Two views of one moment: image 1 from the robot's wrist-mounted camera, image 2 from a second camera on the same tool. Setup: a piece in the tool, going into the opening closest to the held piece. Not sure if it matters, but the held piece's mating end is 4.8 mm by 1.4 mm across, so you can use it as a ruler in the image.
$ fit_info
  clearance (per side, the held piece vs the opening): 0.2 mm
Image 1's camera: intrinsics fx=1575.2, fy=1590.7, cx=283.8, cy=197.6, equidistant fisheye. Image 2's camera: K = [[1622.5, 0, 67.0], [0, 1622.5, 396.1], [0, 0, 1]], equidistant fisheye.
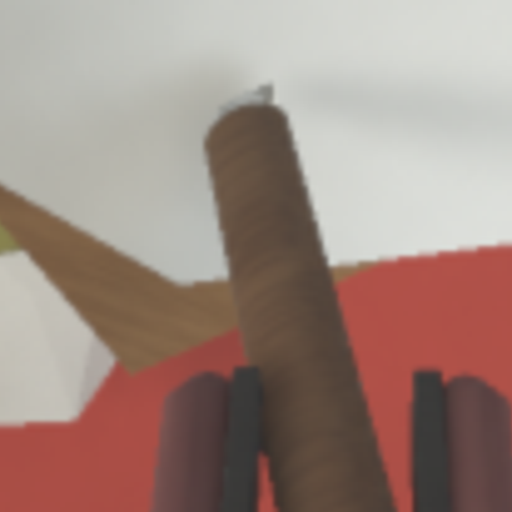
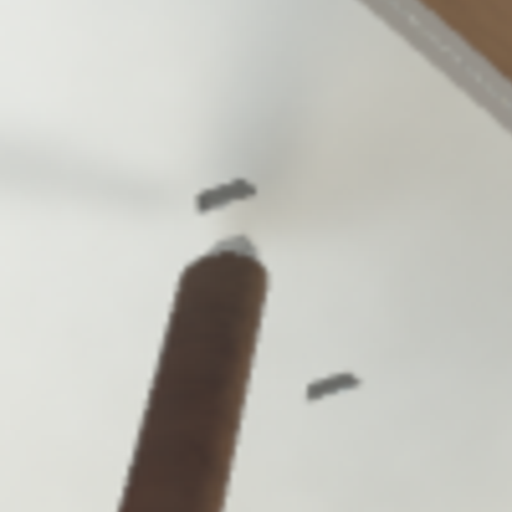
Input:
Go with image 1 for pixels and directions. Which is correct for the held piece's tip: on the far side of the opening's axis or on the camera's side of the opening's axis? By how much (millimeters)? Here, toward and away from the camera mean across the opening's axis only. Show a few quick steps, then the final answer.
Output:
Image 1: tip at (238, 101), opening at (250, 103)
Image 2: tip at (232, 240), opening at (222, 195)
Let g be the gap along the axis, d the offset away from image 1's camera, and s the offset to the right in image 1
s ≈ -1.0 mm
In image 1 it looks -0.3 mm out along the axis: 0.57 g + 0.82 d + 0.01 s = -0.3
In image 2 it looks 3.6 mm out along the axis: 0.57 g - 0.82 d + 0.04 s = 3.6
Solving: g = 2.9 mm, d = -2.4 mm
So: 2.4 mm to the camera's side
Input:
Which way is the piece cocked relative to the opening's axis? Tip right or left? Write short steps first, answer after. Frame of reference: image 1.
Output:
Tip at (238, 101)
30 mm back along its center line: (292, 331)
If it were straight, that would be at (253, 345)
The difference has a component of 40.2 px right
At about 14.27 px/mm, that's 40.2 / 14.27 = 2.8 mm
Its tail end leans asin(2.8 / 30) = 5° that way, so its tip points left
So: Left
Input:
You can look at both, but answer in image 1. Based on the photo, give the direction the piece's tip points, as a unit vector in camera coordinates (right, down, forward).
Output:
[-0.15, -0.58, 0.80]
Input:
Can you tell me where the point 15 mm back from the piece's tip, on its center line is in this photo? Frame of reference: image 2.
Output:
(204, 364)
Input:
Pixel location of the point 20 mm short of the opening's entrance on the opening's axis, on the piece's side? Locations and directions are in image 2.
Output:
(208, 353)
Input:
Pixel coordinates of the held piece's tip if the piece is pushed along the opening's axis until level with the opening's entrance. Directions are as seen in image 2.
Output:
(234, 219)
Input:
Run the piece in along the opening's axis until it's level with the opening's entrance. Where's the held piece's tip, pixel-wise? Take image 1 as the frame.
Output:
(237, 81)
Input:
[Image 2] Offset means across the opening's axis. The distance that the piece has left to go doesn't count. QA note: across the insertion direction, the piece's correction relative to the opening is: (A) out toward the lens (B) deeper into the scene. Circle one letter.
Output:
A
